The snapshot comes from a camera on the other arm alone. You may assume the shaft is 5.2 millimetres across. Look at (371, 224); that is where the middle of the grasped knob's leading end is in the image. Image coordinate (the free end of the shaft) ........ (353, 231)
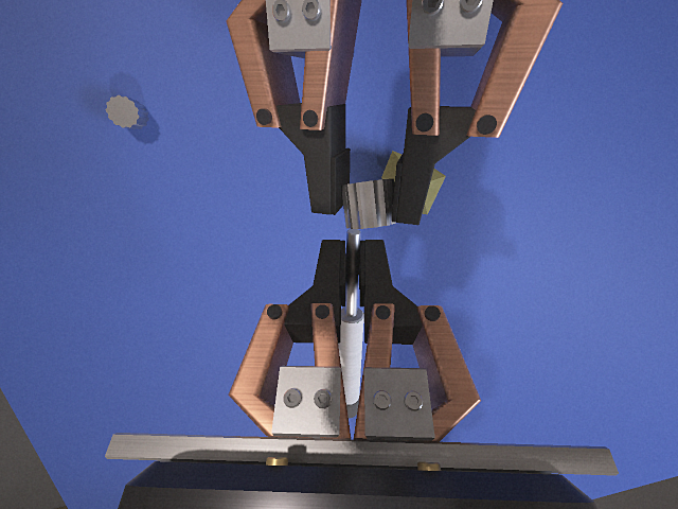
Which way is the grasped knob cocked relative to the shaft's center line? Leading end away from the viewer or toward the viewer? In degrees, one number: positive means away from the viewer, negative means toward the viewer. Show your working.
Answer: If it were straight, the grasped knob would be seen about 67° from end-on
It's seen about 84° from end-on
Its rear end leans 84 - 67 = 17° away from the viewer, so its leading end points toward the viewer
=> -17
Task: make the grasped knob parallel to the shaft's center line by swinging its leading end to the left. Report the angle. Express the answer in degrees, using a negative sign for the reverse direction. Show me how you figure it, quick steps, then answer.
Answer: Leading end at (371, 224)
10 mm back along its center line: (368, 196)
If it were straight, that would be at (373, 197)
The difference has a component of 4.6 px to the left
At about 2.91 px/mm, that's 4.6 / 2.91 = 1.6 mm
Its rear end leans asin(1.6 / 10) = 9° that way, so its leading end points to the right
=> 9
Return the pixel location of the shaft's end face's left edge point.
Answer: (346, 230)
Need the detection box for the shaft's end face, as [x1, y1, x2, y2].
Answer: [346, 228, 360, 234]
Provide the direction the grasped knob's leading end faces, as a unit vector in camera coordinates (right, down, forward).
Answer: [0.13, 0.97, 0.19]
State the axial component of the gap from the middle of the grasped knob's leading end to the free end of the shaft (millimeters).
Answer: 3.2 mm
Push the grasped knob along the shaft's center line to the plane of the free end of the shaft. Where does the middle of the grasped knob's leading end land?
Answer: (371, 233)
